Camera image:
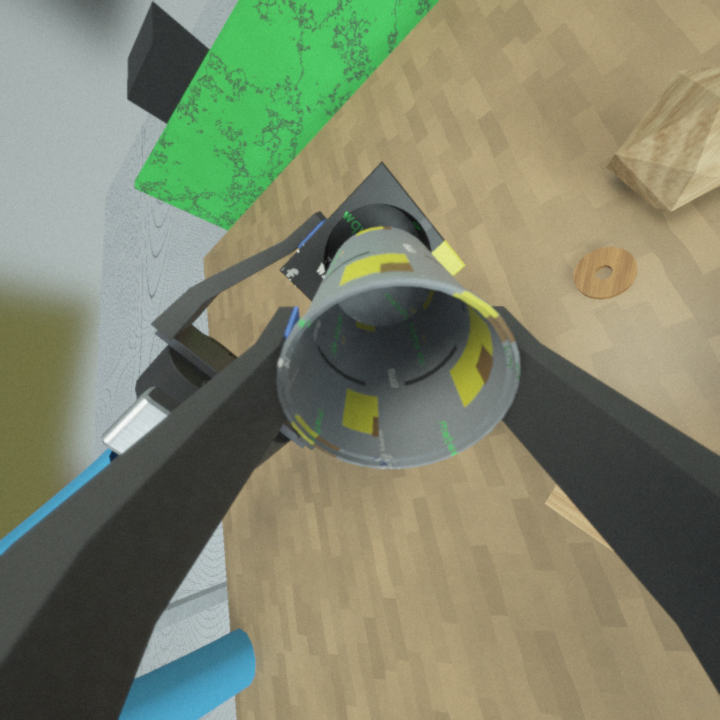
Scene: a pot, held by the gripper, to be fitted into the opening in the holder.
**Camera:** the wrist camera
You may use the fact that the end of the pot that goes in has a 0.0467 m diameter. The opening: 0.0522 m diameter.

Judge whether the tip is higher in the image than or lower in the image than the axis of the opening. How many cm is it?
0.55 cm lower

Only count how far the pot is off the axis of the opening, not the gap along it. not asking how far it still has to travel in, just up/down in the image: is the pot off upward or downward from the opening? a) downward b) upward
a

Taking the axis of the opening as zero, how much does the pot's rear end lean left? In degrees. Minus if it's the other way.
+1.0

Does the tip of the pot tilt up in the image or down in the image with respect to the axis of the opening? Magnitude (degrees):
9.8° up
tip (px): (381, 281)
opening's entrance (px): (377, 263)
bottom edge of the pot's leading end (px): (379, 327)
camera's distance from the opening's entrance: 17.0 cm
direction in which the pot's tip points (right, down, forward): [0.00, -0.56, 0.83]
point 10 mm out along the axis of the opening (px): (379, 266)
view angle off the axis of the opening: 9.6°

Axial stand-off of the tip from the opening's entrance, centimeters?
Can't tell exactly from nearly end-on: about 0.40 to 2.20 cm. A look from the side would settle it.
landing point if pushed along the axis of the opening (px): (379, 274)
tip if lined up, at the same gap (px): (380, 268)
